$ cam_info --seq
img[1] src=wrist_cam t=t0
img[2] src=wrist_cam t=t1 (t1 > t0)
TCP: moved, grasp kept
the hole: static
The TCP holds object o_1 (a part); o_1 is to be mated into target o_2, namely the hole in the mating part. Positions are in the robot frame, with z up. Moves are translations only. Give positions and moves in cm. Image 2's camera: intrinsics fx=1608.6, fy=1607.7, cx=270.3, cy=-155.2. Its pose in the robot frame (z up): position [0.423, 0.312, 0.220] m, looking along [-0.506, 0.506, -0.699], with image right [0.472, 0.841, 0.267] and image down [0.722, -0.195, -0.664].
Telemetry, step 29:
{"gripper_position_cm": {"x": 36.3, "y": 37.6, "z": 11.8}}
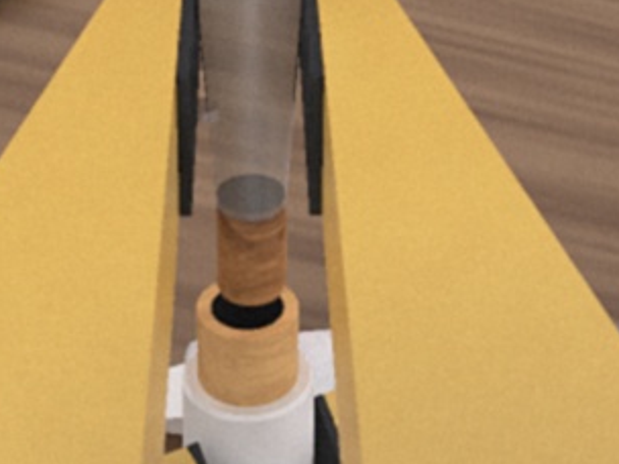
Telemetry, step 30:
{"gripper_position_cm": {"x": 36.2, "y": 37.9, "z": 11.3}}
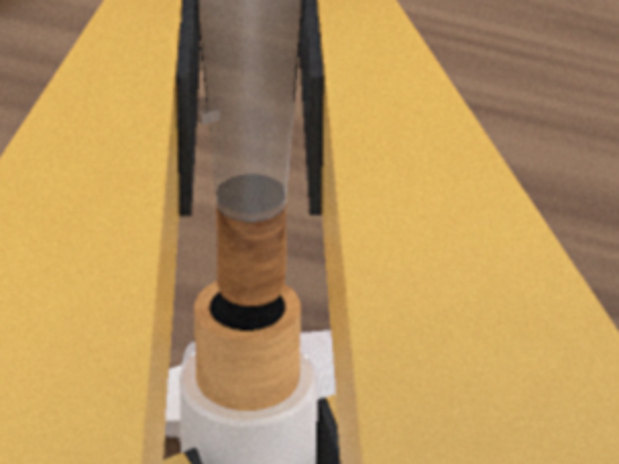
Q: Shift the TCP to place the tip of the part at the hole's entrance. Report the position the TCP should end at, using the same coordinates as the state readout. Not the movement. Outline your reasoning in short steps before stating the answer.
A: Now at {"x": 36.2, "y": 37.9, "z": 11.3}
Move by {"x": 0.1, "y": 0.0, "z": -0.2}
x: 36.2 + 0.1 = 36.3
y: 37.9 + 0.0 = 37.9
z: 11.3 - 0.2 = 11.1
Answer: {"x": 36.3, "y": 37.9, "z": 11.1}

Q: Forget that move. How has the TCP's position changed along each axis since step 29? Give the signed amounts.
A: {"x": -0.1, "y": 0.3, "z": -0.5}

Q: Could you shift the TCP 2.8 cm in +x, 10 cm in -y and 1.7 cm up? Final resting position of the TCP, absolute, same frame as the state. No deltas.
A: {"x": 39.0, "y": 27.9, "z": 13.0}
